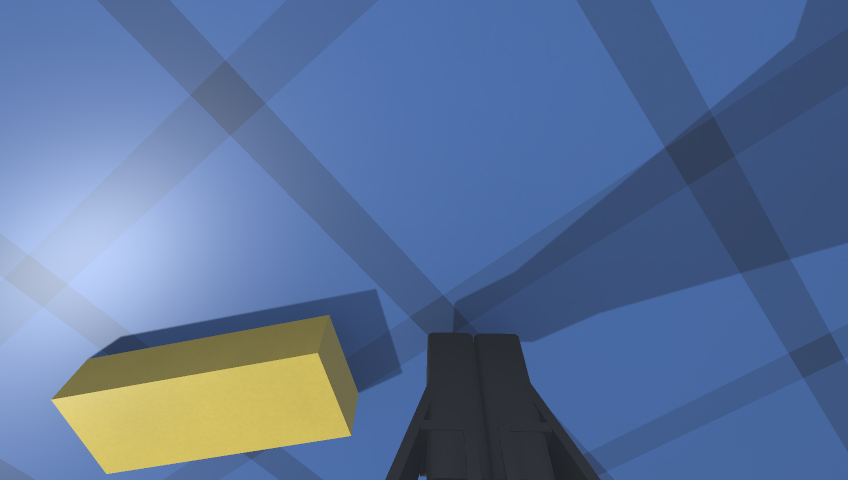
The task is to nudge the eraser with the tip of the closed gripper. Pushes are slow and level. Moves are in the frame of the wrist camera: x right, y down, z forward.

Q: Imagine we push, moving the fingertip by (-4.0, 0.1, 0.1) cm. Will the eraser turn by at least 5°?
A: Yes.

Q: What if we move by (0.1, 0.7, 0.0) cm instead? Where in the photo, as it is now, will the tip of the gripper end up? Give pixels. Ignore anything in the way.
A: (478, 390)

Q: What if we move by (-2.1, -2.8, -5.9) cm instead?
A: (270, 157)
